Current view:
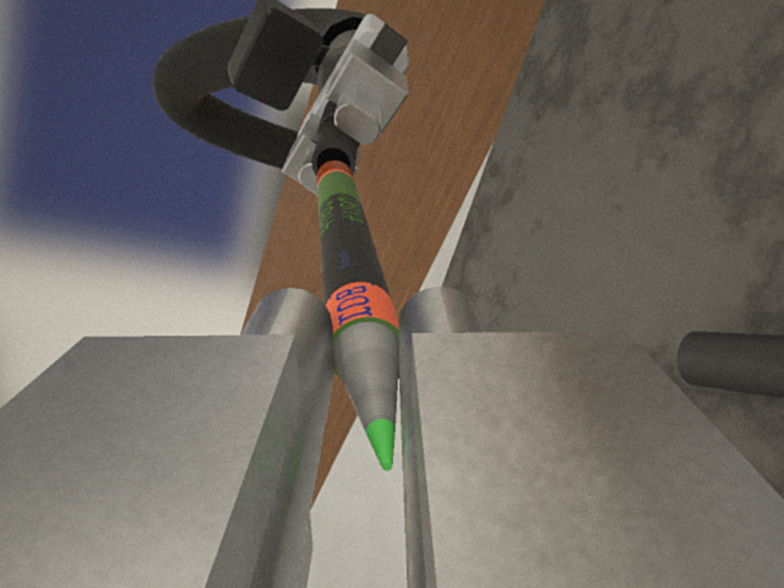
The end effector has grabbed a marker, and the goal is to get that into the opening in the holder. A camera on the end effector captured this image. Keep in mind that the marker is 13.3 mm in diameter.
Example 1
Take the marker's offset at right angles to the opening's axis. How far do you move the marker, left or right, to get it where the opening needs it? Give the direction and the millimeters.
2 mm left

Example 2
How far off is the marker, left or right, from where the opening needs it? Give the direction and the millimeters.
2 mm right

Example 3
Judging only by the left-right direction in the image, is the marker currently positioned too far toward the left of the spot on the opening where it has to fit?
No

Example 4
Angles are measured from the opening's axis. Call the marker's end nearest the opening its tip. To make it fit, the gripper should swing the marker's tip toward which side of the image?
Right

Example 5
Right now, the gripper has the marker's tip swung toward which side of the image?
Left

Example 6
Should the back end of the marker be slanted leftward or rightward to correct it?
It should be slanted leftward.

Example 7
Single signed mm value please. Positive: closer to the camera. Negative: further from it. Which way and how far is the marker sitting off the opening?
5

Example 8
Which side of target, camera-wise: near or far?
Near.

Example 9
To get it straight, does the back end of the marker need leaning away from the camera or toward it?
Away from the camera

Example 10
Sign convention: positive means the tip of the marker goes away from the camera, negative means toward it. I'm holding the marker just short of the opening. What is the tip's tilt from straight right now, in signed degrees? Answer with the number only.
10

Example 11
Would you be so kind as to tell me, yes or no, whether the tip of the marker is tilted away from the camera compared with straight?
Yes
